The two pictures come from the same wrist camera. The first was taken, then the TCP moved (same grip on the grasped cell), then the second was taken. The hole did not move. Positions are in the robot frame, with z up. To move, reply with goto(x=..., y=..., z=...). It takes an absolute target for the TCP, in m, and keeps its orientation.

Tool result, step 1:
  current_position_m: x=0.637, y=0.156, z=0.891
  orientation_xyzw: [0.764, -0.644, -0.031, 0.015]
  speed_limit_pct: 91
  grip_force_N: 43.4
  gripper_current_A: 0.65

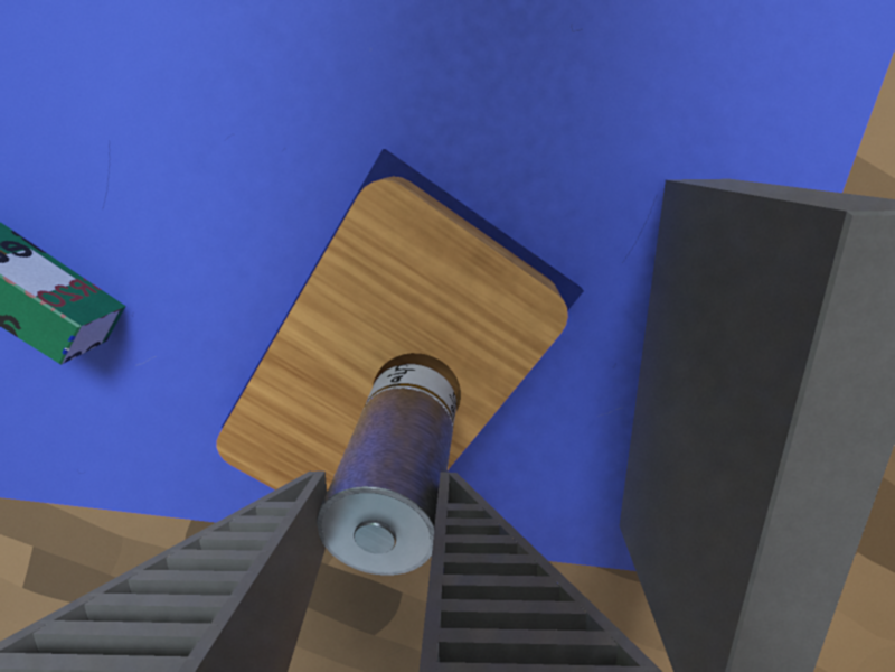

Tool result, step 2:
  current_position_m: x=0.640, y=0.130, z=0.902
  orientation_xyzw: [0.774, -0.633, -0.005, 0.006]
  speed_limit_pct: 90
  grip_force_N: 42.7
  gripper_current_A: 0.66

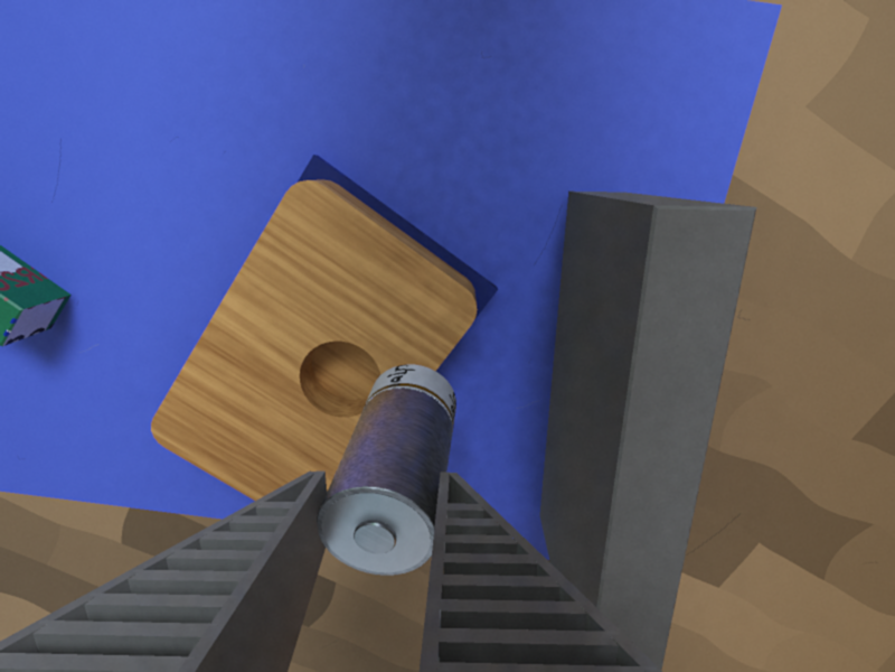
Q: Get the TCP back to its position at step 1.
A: goto(x=0.637, y=0.156, z=0.891)
